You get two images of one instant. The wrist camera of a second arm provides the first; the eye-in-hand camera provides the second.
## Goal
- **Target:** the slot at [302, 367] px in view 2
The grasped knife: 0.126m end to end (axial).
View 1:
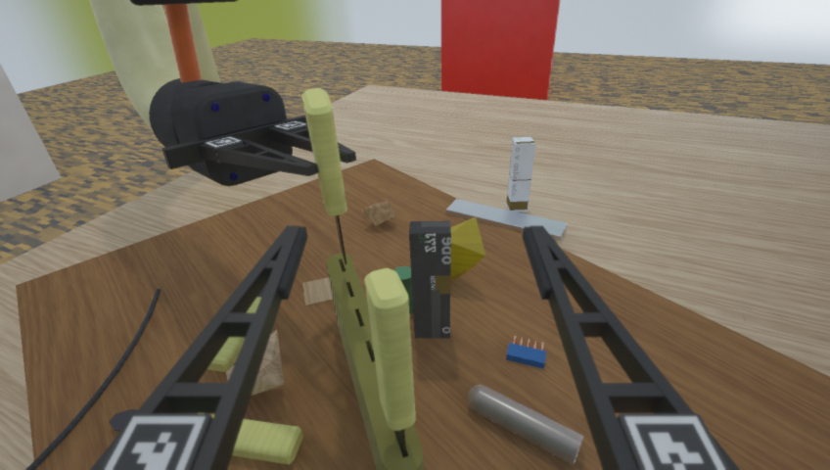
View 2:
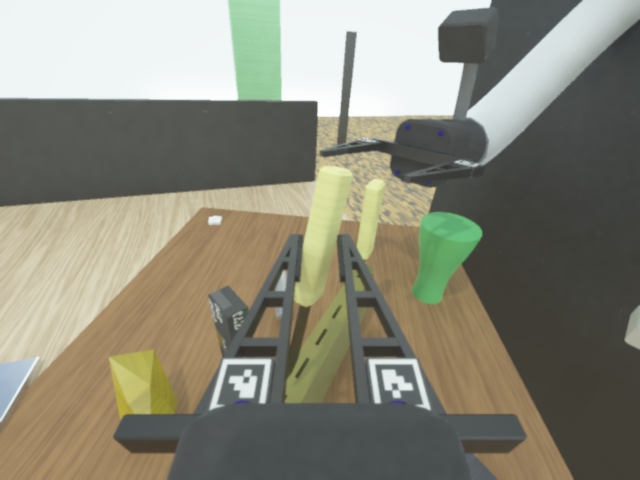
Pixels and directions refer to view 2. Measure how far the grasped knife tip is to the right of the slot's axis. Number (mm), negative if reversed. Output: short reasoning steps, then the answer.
Leading end at [289, 375], slot at [302, 367]
Gap along the axis ≈ 12.0 mm
Pushed straight in, it lands at [289, 386]
Its miss has a component of 13.0 px left
Scale that way ≈ 1.54 px/mm
Offset = 13.0 / 1.54 = 8.4 mm
Answer: -8.4

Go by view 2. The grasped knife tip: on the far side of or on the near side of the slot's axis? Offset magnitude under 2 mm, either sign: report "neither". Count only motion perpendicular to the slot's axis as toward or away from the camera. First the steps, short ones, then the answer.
View 2: leading end at [289, 375], slot at [302, 367]
View 1: leading end at [344, 261], slot at [350, 289]
Let g be the gap along the axis, d the offset away from view 2's camera, and s the offset to the right in view 2
s ≈ -8.5 mm
In view 2 it looks -4.6 mm out along the axis: 0.53 g + 0.85 d + 0.03 s = -4.6
In view 1 it looks 18.9 mm out along the axis: 0.77 g - 0.51 d - 0.38 s = 18.9
Solving: g = 12.0 mm, d = -12.6 mm
Answer: near side

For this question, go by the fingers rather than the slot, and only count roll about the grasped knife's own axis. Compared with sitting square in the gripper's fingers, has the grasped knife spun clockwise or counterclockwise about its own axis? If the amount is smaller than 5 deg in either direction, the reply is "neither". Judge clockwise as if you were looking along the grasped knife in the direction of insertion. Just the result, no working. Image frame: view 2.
clockwise

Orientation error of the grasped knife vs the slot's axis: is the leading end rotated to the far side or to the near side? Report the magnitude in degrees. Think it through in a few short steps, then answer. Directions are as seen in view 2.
Leading end at [289, 375]
50 mm back along its center line: [305, 306]
If it were straight, that would be at [288, 320]
The difference has a component of 16.6 px to the far side
At about 1.45 px/mm, that's 16.6 / 1.45 = 11.4 mm
Its rear end leans asin(11.4 / 50) = 13° that way, so its leading end points to the near side
Answer: near side, 13 deg

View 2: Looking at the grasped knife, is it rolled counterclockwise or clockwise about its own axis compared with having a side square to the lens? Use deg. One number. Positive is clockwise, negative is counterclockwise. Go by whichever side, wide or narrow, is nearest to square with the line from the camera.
21

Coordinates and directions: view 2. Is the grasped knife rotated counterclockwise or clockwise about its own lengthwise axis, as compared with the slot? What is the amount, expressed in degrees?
0 deg

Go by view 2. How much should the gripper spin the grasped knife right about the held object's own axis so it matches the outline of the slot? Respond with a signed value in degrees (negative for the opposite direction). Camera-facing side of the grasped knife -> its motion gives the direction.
0

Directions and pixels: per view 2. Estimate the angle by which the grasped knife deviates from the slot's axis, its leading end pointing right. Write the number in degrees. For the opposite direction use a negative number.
-10

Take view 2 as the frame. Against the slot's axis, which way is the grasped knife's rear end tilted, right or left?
right

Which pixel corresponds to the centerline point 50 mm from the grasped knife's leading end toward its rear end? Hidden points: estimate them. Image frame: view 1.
[336, 211]

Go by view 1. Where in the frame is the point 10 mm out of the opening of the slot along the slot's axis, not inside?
[348, 277]

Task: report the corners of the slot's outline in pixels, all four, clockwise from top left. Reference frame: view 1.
[345, 282], [349, 281], [354, 296], [350, 297]

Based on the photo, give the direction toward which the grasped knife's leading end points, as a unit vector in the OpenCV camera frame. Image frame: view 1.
[-0.02, 0.65, 0.76]

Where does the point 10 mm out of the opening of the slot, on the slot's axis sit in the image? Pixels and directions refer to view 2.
[302, 358]

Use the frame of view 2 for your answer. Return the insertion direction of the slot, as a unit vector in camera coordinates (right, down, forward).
[-0.05, 0.83, 0.55]

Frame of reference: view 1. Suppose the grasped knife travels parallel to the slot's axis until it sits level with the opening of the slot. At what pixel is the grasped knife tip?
[346, 275]
